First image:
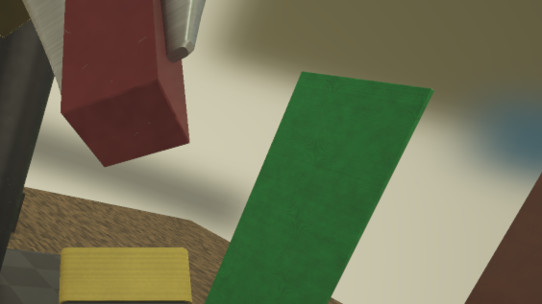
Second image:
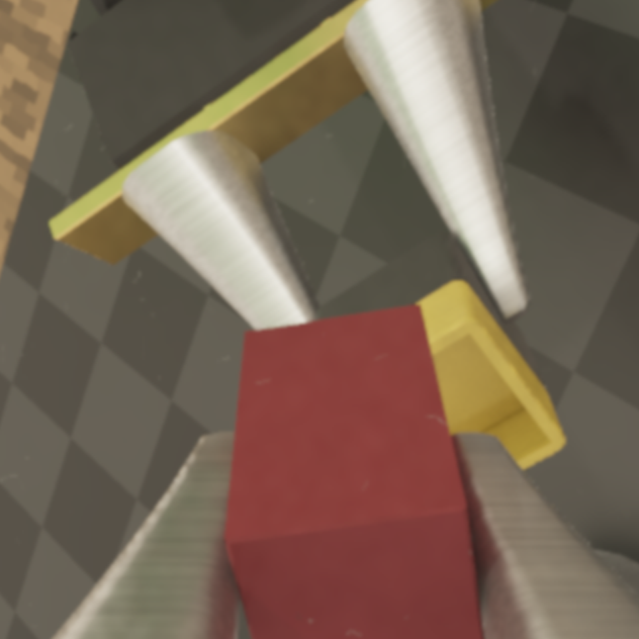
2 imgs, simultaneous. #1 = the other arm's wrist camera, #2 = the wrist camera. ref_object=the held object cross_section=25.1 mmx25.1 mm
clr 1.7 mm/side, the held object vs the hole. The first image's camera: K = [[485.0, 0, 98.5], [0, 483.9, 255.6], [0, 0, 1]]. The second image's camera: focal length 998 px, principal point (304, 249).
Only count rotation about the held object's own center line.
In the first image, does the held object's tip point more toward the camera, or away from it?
Toward
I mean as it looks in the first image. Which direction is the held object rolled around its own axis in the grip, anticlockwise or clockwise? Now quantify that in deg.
10° clockwise
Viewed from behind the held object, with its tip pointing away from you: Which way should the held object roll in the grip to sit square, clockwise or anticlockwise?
Clockwise
